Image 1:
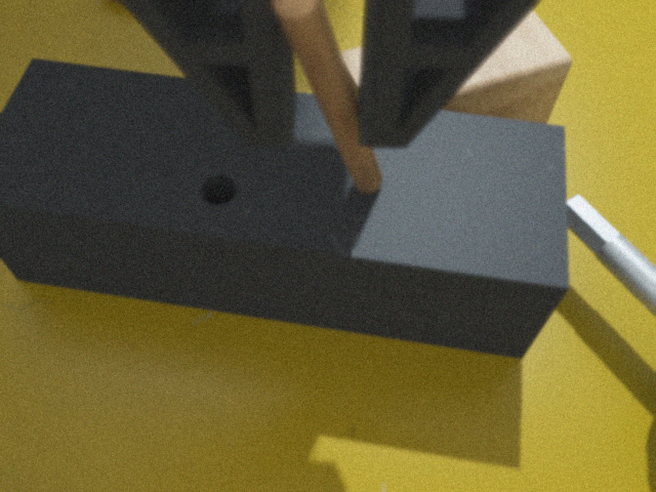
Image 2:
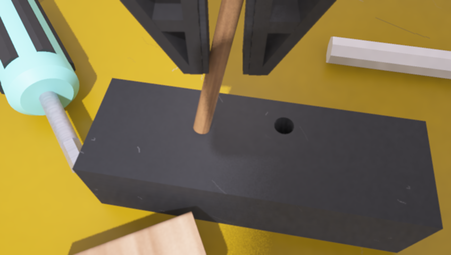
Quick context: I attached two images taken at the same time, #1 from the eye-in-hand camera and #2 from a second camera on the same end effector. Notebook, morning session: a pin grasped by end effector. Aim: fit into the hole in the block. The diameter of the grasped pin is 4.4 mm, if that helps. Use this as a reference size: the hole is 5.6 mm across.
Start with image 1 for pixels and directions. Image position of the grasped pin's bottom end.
(368, 179)
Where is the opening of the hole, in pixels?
(218, 190)
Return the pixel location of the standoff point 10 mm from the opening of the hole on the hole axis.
(209, 147)
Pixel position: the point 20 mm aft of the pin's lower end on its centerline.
(344, 119)
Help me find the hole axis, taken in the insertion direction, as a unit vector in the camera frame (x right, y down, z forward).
[-0.01, 0.53, 0.85]
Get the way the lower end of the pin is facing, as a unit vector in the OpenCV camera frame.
[0.20, 0.28, 0.94]
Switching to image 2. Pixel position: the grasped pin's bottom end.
(201, 128)
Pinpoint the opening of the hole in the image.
(284, 125)
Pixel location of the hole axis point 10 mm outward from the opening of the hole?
(289, 104)
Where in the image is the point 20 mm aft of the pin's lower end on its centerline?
(216, 67)
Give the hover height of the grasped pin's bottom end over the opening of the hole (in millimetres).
0.9
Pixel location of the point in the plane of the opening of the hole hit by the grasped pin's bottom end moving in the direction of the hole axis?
(201, 129)
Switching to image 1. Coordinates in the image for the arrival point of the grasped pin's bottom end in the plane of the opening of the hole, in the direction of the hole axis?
(367, 183)
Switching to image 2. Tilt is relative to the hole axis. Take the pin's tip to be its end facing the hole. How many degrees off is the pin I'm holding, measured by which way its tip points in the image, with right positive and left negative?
-11°
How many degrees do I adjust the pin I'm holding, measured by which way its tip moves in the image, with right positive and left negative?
11°
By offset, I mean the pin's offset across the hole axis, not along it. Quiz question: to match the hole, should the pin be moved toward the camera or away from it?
Away from it
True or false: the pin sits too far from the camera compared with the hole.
False
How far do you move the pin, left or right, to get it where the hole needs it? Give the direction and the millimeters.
22.6 mm right
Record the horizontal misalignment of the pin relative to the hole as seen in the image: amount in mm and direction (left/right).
22.6 mm left
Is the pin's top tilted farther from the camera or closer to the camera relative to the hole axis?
farther
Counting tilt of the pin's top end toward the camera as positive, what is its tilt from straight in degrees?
-16°
